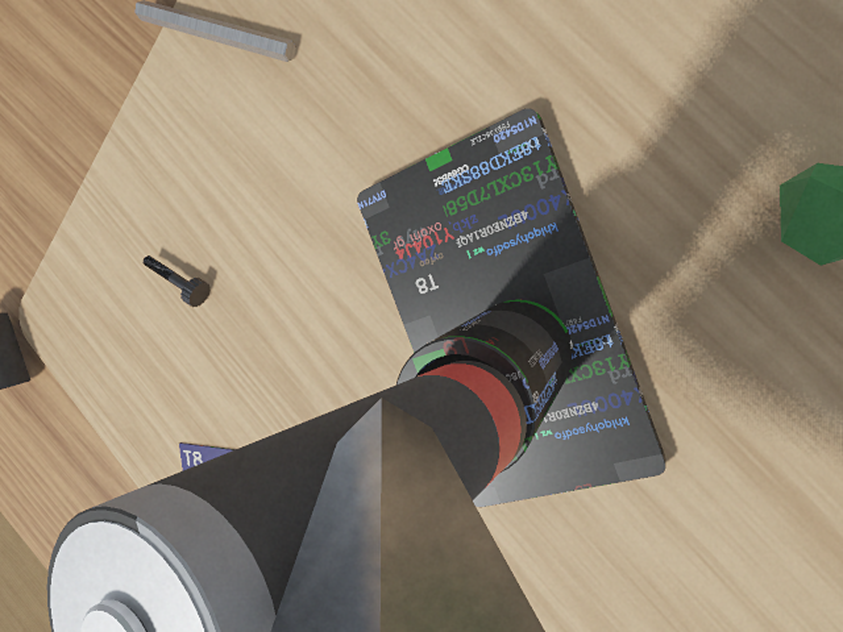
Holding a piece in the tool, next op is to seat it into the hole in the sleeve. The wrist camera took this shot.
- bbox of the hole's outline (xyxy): [408, 354, 517, 463]
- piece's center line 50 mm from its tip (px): (295, 532)
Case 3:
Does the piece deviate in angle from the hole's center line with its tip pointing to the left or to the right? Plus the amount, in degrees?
right, 4°
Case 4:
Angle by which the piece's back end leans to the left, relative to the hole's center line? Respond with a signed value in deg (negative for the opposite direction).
4
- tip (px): (470, 417)
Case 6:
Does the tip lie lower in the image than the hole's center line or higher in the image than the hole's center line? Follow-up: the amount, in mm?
lower, 0.3 mm
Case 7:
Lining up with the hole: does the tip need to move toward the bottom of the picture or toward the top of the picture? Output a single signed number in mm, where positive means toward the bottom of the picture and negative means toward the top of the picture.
-0.3
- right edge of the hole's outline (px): (517, 418)
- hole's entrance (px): (460, 409)
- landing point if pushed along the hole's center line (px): (474, 413)
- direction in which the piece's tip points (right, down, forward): [0.48, -0.10, 0.87]
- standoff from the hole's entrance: 2.2 mm
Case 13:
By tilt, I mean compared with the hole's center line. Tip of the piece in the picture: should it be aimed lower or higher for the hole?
higher
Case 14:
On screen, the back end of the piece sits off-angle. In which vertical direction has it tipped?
Up
